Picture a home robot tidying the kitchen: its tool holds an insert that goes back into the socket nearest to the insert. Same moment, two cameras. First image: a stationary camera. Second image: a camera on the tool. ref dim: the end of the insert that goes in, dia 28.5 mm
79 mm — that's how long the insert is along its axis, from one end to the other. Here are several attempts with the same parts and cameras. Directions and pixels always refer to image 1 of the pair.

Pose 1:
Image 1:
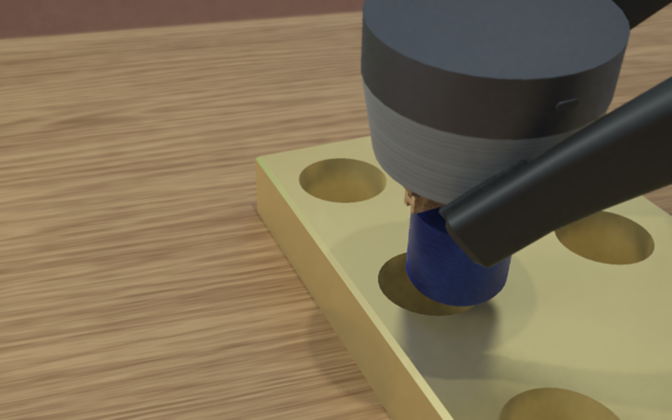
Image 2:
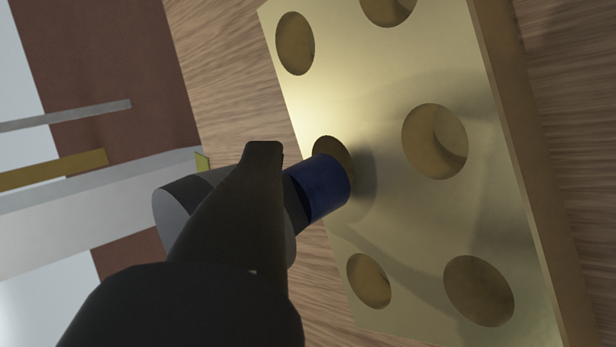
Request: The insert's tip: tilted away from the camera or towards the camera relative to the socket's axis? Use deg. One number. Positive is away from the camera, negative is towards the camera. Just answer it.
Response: +6
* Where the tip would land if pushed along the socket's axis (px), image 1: (453, 290)
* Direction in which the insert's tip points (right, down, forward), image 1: [-0.01, 0.78, 0.63]

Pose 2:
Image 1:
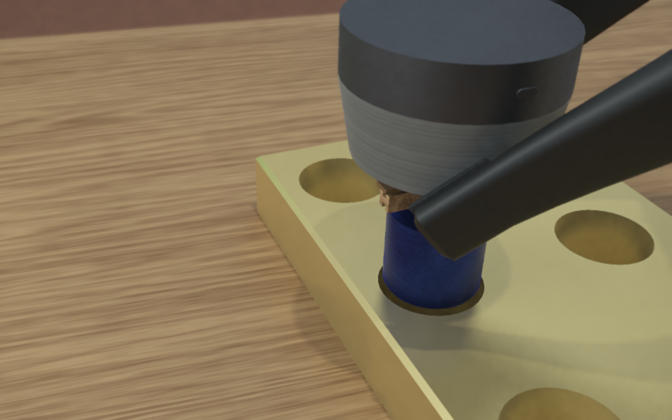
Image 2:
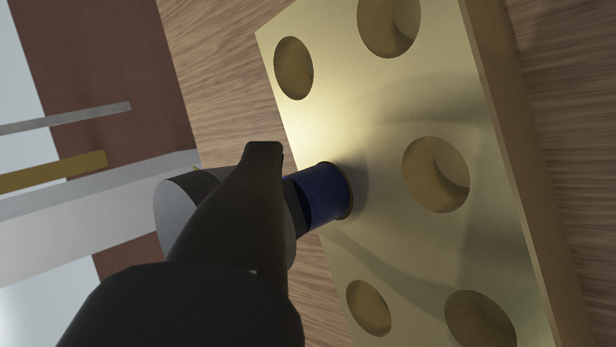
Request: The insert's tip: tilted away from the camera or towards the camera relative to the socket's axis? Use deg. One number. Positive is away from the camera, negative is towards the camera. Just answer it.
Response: 0
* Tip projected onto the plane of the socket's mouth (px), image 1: (430, 279)
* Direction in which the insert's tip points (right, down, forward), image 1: [-0.03, 0.84, 0.54]

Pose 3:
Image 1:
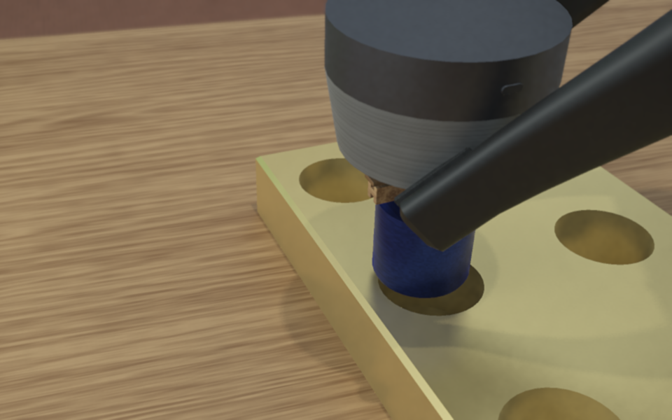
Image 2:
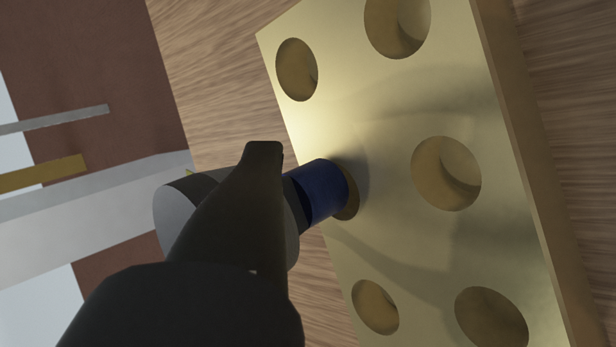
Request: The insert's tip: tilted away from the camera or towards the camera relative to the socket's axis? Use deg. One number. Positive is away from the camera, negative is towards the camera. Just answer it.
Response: +2
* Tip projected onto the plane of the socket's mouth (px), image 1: (419, 273)
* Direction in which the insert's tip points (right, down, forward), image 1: [-0.02, 0.82, 0.57]

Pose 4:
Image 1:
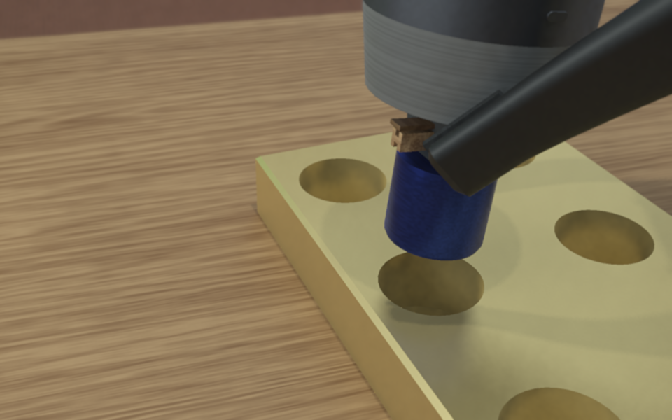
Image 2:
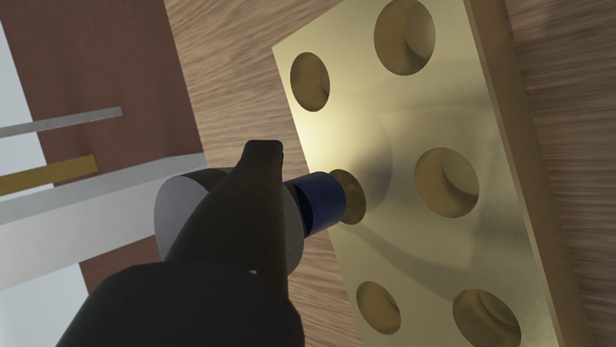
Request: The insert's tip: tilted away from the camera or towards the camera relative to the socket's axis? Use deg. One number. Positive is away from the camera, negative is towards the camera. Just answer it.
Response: -6
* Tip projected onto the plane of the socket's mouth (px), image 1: (428, 273)
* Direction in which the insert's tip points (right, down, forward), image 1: [-0.12, 0.88, 0.46]

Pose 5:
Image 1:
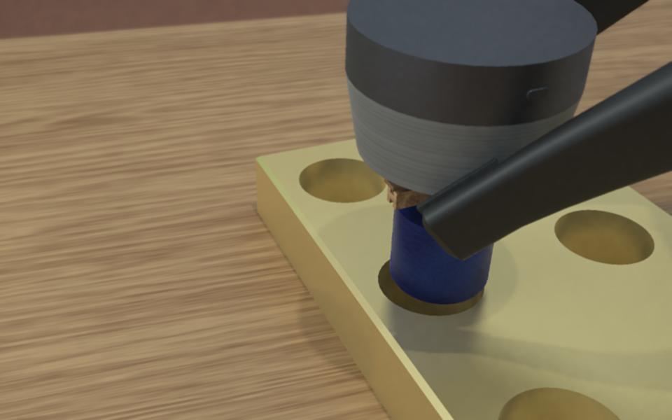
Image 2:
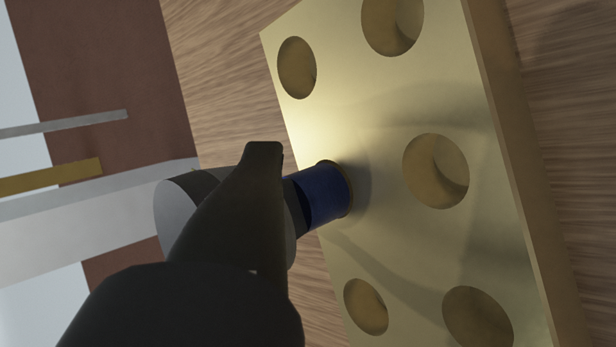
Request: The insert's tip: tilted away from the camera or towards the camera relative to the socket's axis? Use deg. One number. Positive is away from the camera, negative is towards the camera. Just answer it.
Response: +2
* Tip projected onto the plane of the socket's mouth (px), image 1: (437, 279)
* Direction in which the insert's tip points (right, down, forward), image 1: [-0.02, 0.82, 0.57]

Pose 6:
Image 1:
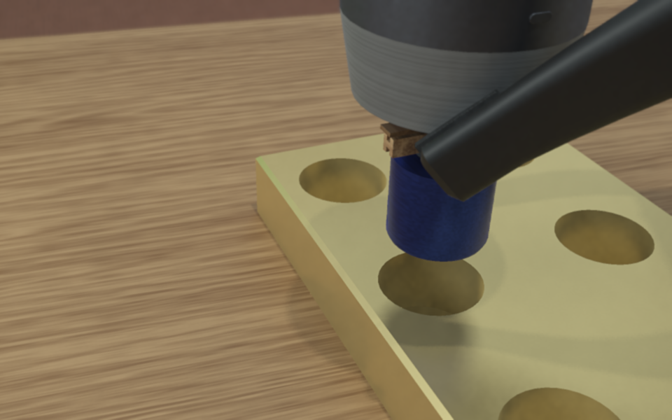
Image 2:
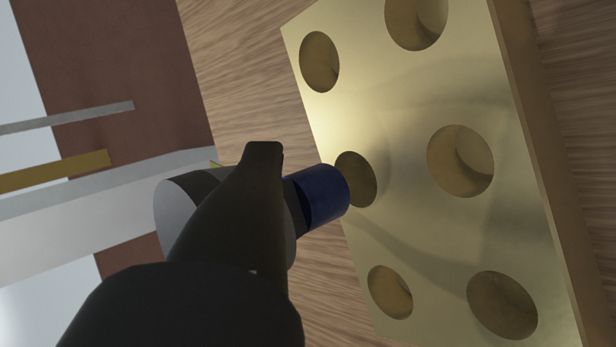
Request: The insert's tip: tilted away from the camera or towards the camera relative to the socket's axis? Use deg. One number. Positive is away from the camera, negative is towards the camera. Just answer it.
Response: 0
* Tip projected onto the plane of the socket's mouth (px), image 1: (430, 281)
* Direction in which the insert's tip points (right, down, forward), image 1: [-0.03, 0.84, 0.54]
